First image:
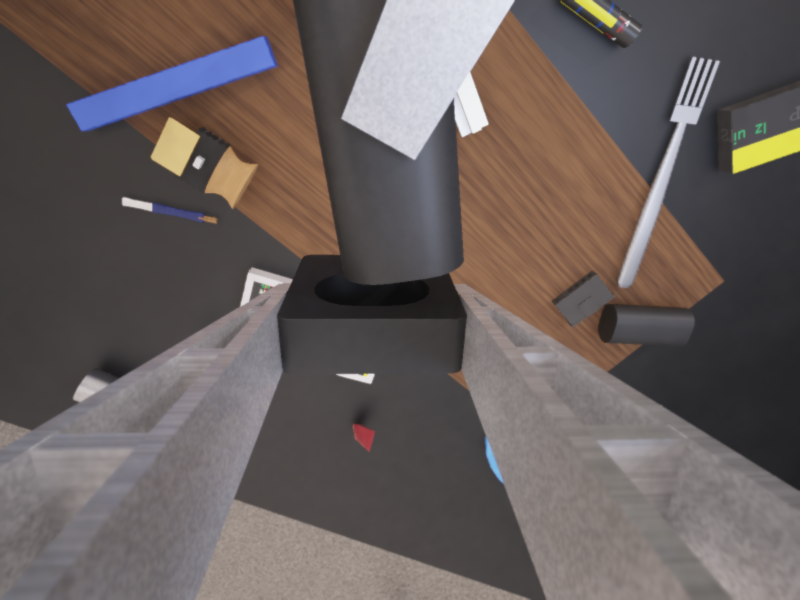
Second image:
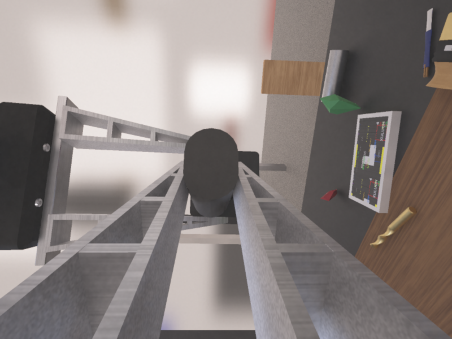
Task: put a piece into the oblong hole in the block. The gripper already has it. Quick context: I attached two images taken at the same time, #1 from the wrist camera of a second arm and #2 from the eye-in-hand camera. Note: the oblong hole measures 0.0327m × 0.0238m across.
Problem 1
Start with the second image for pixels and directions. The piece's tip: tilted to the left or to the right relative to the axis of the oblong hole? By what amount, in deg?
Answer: 0°
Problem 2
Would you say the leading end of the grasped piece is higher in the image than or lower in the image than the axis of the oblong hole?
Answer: Lower
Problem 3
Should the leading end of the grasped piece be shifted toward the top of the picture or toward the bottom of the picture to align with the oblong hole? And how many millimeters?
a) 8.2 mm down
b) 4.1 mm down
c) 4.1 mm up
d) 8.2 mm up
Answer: d
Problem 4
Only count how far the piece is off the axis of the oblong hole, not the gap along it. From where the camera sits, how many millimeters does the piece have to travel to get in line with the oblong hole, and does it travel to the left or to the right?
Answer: 5.1 mm, to the right
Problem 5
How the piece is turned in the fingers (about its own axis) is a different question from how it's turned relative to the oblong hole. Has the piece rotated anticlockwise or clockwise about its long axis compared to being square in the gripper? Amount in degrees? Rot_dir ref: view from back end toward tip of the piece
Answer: 0°
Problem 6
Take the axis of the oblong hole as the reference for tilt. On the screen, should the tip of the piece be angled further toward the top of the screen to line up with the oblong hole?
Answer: Yes
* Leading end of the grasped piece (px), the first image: [403, 264]
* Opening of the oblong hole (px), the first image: [372, 287]
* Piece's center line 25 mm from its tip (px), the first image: [391, 168]
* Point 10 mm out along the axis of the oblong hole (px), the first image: [372, 254]
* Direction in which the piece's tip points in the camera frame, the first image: [0.12, 0.90, 0.42]
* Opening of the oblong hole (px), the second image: [218, 182]
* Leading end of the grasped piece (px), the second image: [211, 193]
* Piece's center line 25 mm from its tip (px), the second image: [211, 184]
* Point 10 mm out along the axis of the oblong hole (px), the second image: [219, 180]
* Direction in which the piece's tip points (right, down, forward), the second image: [-0.05, 0.30, 0.95]
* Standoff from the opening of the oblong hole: 8.9 mm
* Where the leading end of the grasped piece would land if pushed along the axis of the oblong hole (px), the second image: [211, 194]
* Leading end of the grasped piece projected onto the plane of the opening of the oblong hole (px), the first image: [402, 295]
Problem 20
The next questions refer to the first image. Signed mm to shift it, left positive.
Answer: 8.5 mm
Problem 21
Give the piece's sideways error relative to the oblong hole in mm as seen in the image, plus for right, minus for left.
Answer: +8.5 mm
